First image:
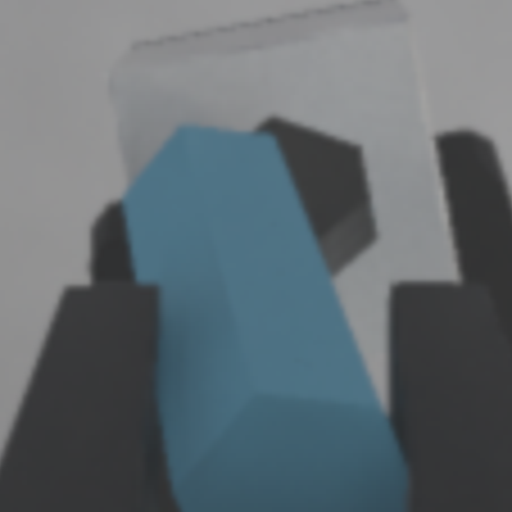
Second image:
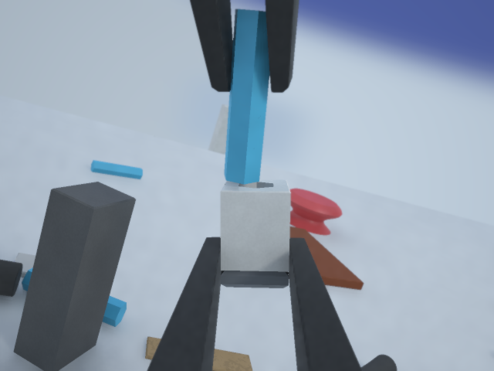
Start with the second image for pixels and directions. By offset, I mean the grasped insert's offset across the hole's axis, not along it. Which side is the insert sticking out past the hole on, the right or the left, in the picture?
left

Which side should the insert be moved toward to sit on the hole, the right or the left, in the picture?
right

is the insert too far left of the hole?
yes

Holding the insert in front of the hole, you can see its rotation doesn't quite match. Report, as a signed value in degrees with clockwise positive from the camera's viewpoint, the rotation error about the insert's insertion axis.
-11 degrees

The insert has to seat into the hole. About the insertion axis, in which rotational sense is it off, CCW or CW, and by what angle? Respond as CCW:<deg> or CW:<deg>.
CCW:11

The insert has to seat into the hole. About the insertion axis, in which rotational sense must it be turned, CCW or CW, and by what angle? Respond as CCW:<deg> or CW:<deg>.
CW:11

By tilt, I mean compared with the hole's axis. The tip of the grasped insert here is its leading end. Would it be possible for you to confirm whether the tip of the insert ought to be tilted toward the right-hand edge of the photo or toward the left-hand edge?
It ought to be tilted toward the right-hand edge.

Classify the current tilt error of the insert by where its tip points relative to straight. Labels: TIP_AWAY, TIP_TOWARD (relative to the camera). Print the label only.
TIP_AWAY

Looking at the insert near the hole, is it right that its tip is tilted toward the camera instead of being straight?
No

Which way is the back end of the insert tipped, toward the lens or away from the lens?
Toward the lens

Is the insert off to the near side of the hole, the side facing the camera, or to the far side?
far
